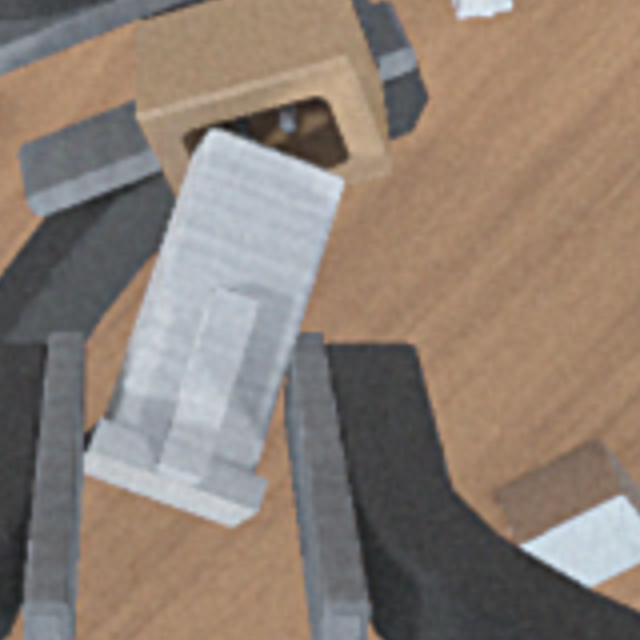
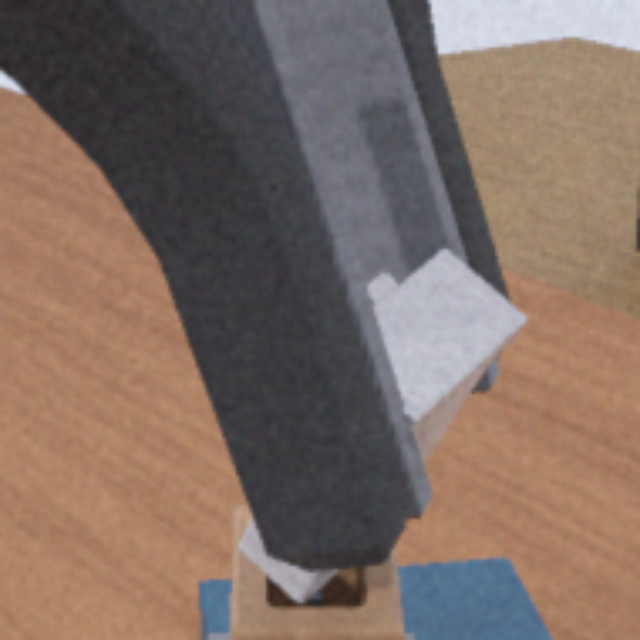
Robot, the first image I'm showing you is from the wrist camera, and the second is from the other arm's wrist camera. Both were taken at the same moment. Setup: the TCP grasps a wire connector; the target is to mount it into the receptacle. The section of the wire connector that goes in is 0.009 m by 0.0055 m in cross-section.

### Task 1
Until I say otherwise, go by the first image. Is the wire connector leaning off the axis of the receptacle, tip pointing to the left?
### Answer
no
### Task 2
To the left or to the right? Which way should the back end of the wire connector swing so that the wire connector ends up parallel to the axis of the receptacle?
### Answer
right
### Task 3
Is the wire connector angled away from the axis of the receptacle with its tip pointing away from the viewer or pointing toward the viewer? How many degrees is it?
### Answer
toward, 23°
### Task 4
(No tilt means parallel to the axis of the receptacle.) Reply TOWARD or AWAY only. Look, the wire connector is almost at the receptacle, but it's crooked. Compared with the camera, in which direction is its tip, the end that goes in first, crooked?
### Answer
TOWARD
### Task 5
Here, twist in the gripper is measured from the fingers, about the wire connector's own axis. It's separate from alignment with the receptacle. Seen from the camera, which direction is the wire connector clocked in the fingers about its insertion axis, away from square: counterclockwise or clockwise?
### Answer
clockwise
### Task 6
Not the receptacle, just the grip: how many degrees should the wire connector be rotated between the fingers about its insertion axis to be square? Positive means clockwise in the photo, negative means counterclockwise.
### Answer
-13°
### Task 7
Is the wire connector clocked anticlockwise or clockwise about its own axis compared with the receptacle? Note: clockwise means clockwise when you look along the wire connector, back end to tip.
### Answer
clockwise
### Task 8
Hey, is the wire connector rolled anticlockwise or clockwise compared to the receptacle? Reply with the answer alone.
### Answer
clockwise
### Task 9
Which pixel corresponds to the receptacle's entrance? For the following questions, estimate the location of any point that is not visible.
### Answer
(266, 147)
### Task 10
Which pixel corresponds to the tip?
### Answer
(268, 165)
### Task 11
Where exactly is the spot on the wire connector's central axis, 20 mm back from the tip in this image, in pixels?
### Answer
(173, 459)
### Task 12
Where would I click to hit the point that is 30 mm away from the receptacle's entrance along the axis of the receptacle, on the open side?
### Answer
(287, 523)
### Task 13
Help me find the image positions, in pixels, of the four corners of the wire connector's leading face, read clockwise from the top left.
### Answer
(213, 124), (347, 176), (321, 204), (192, 154)
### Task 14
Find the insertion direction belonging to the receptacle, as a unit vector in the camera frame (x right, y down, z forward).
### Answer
[0.00, -0.62, 0.79]
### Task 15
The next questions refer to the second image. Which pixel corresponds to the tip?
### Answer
(312, 535)
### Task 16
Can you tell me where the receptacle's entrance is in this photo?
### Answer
(315, 562)
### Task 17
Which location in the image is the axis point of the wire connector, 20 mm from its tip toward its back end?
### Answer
(418, 352)
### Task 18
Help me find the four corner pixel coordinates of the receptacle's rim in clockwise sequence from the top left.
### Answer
(266, 519), (361, 519), (368, 608), (265, 608)
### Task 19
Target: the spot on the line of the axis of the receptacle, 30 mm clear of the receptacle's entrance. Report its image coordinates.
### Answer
(321, 109)
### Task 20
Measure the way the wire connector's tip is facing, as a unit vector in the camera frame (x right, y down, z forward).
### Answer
[-0.27, 0.56, 0.79]
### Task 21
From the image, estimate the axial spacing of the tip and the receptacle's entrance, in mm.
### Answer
1.9 mm
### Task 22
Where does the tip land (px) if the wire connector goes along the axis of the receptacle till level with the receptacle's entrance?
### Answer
(311, 561)
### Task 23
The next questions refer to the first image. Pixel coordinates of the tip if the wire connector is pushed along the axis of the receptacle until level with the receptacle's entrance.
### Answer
(267, 145)
